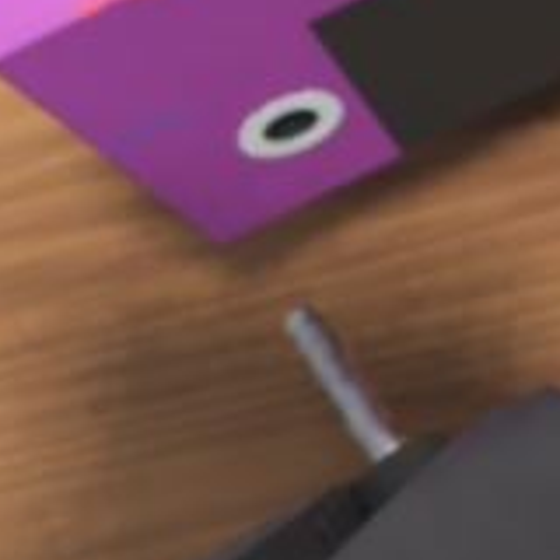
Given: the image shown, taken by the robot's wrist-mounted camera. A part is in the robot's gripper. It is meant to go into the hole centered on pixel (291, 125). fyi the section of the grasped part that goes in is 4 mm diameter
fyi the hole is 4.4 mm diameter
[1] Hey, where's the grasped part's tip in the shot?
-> (297, 314)
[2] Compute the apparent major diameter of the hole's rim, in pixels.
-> 61
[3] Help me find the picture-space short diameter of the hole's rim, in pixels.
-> 29
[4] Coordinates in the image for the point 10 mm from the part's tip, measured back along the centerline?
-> (352, 398)
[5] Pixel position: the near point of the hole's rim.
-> (285, 111)
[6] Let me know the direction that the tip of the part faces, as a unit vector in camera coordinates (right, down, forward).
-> [-0.56, -0.76, 0.33]
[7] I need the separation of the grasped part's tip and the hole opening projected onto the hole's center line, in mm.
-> 1.5
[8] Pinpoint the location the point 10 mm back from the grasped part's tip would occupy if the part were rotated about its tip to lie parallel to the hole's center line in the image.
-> (337, 410)
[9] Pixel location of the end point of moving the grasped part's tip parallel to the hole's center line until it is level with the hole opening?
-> (292, 301)
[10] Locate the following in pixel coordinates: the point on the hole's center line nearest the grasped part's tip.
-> (298, 142)
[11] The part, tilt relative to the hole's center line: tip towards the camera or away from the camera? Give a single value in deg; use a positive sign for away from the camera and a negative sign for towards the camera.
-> 5
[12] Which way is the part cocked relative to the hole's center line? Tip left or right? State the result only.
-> Left
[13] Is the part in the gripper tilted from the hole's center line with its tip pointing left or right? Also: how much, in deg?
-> 10° left
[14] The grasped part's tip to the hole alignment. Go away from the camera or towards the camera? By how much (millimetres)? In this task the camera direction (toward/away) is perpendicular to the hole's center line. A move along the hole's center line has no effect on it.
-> 31.5 mm towards
